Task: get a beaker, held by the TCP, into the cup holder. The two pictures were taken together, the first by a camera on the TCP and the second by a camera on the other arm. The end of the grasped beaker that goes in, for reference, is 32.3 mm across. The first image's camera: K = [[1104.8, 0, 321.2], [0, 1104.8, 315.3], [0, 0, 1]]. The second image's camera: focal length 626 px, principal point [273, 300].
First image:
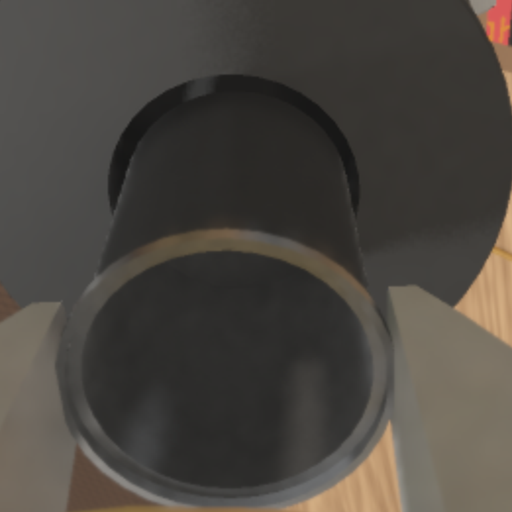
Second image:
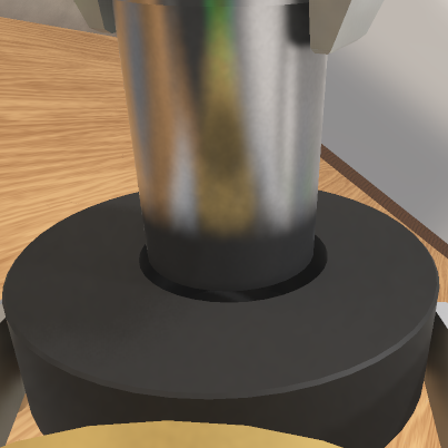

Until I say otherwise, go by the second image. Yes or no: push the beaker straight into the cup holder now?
Yes. It's lined up and straight, so guide it straight in.
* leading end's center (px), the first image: [237, 196]
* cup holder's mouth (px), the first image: [234, 194]
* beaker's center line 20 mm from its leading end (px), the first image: [234, 264]
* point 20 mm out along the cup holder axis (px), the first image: [231, 262]
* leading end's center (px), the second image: [231, 248]
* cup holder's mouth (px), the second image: [233, 252]
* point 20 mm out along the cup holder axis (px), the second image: [230, 153]
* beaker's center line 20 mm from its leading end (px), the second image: [227, 148]
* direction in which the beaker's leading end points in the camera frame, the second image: [-0.01, 0.85, 0.53]
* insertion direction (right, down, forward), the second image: [-0.01, 0.85, 0.53]
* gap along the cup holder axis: 0.9 mm
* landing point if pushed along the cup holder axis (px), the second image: [231, 252]
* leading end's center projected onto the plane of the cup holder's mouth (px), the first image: [237, 193]
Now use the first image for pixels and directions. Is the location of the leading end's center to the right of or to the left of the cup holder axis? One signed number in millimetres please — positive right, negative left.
0.4
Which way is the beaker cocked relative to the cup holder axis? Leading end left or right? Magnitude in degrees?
0 degrees
